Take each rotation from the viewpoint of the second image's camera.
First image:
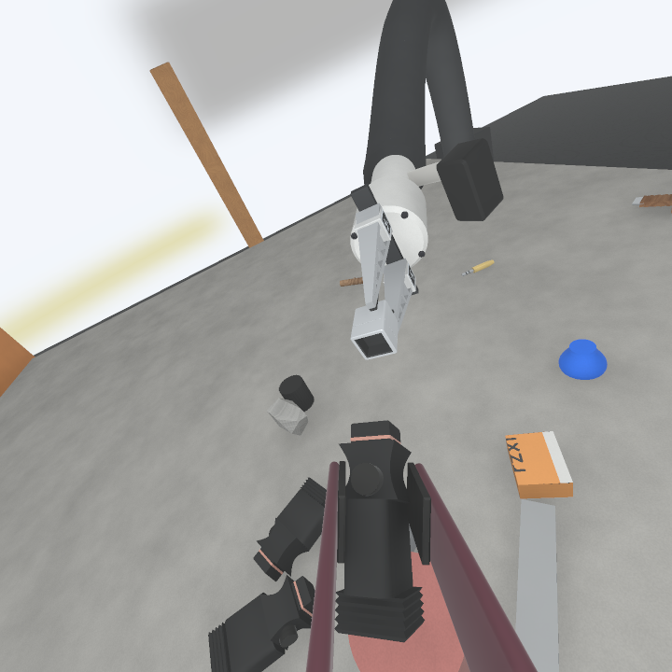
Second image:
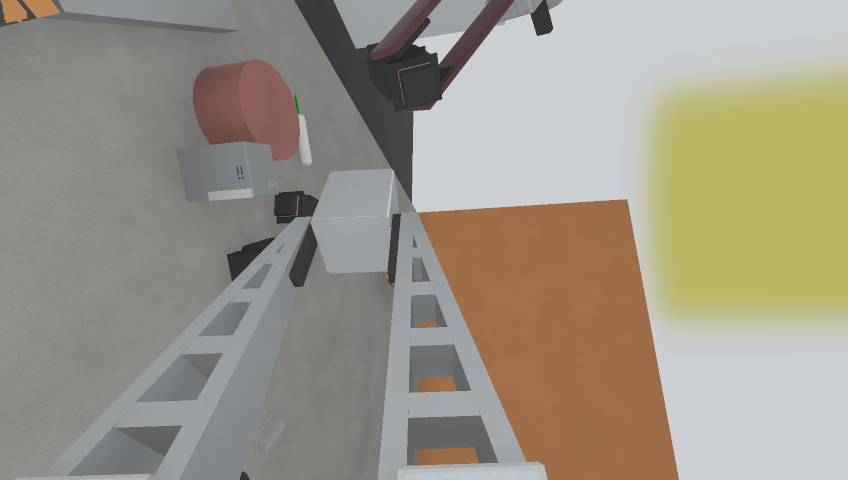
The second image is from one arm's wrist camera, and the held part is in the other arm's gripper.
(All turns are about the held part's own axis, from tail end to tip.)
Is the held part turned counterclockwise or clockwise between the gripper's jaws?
Clockwise
